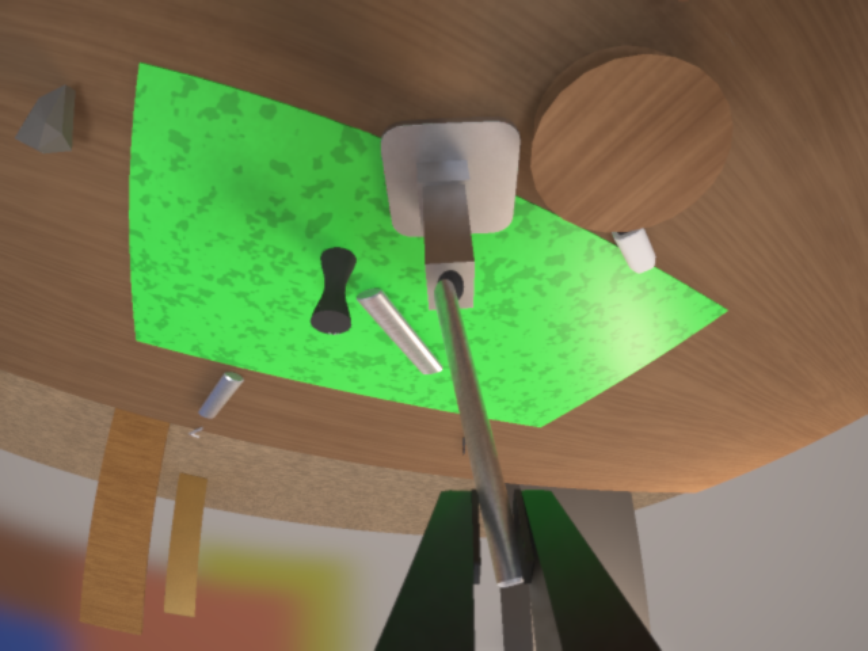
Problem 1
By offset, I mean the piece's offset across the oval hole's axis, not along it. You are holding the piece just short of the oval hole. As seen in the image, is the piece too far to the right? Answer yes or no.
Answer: No

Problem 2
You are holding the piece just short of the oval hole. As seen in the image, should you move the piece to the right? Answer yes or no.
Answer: Yes

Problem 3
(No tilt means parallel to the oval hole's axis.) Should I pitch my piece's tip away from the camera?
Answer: No.

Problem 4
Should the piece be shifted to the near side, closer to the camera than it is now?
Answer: No

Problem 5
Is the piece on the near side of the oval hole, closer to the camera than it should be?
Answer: Yes

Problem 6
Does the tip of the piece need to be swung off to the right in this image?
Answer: Yes.

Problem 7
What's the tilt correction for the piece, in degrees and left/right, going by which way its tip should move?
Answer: 8° right

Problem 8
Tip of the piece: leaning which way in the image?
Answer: Left
